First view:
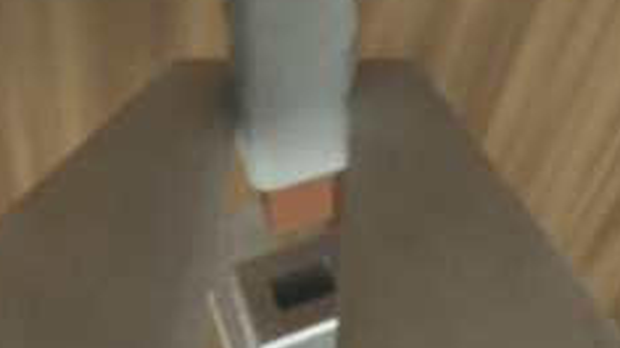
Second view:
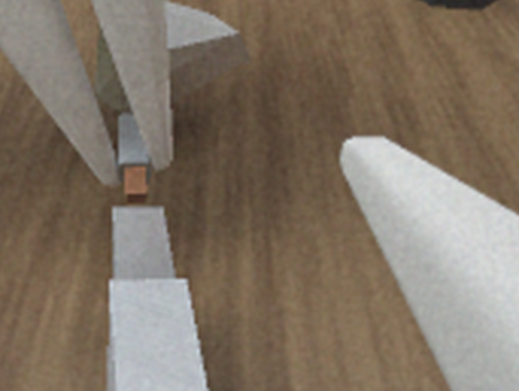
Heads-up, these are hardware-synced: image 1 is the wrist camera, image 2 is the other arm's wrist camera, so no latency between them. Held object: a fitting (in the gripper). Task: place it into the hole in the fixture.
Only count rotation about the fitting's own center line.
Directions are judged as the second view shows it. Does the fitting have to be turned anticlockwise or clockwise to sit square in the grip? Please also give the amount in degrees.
20° anticlockwise
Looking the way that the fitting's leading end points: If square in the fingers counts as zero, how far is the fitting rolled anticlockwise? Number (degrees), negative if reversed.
20
